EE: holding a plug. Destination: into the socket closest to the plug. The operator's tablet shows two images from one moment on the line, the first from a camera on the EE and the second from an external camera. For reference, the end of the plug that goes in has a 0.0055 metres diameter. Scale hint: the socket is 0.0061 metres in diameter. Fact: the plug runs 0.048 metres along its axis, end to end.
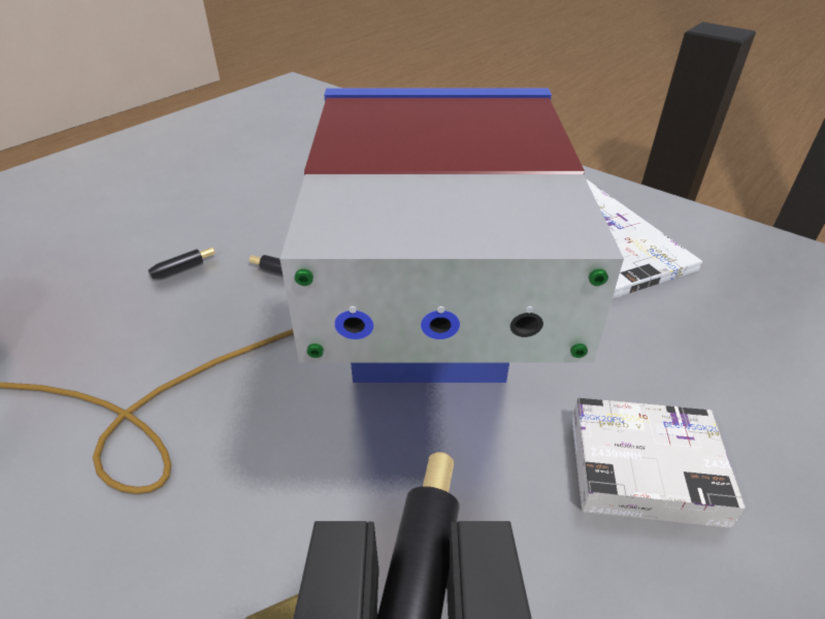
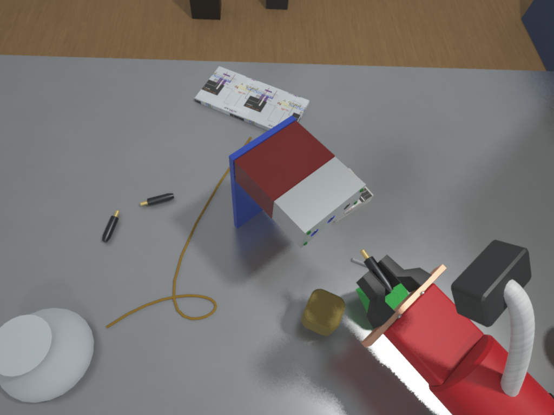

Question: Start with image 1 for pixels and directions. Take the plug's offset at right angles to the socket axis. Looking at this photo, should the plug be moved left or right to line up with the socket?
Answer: It should be moved right.
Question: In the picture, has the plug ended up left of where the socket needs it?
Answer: Yes
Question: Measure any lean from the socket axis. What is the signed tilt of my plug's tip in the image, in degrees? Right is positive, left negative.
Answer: 12°
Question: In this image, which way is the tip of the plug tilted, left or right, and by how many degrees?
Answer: Right, 12 degrees
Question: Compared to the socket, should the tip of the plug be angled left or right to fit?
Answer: Left.
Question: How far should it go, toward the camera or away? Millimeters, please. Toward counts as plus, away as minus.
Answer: -1.8 mm
